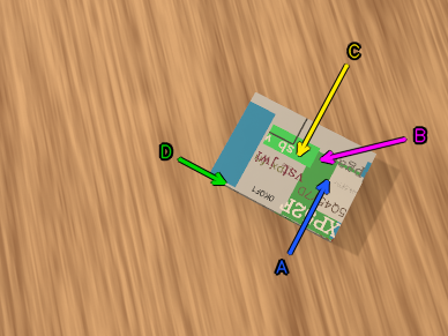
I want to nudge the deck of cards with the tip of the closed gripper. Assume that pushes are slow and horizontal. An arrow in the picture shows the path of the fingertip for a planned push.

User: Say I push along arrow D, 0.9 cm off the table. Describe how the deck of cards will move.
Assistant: It slides, and turns counterclockwise by about 10° (seen from above).

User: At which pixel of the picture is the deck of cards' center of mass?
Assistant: (292, 167)

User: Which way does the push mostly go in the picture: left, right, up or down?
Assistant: right
